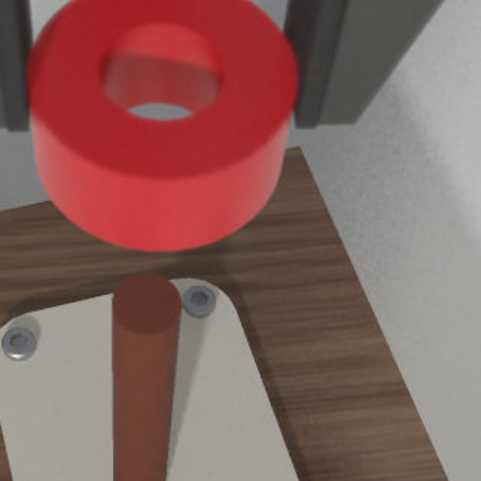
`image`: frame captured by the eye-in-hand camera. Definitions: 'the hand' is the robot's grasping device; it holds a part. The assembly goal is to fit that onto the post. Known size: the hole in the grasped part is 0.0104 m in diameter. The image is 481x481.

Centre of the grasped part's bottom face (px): (158, 148)
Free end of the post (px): (146, 303)
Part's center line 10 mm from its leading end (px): (161, 75)
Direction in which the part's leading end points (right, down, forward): [0.01, 0.57, 0.82]
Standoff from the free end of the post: 0.0269 m
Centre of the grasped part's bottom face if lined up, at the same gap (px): (152, 157)
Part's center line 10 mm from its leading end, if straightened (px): (161, 75)
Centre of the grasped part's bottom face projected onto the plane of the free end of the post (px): (151, 295)
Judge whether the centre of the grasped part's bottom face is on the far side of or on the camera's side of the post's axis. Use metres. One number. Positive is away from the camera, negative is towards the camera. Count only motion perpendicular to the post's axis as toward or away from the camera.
0.0010
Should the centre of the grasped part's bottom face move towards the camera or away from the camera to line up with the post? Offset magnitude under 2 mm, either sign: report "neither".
neither
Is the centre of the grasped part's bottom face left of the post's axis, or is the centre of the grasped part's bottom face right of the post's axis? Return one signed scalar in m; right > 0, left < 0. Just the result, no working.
0.0005
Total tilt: 0°
